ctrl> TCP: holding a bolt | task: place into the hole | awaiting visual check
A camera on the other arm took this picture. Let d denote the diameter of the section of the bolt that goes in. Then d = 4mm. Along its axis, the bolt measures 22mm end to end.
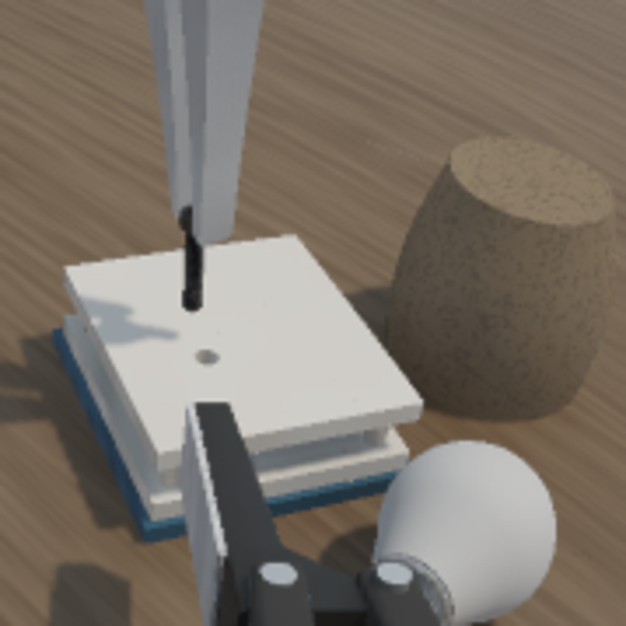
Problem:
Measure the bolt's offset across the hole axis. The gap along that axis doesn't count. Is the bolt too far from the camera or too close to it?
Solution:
Too far from the camera, by 5.4 mm.
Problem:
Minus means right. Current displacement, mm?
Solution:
3.9 mm
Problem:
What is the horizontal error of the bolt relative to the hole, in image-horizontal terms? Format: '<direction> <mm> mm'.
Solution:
left 3.9 mm
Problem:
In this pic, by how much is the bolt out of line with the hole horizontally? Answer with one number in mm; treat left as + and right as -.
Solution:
+3.9 mm
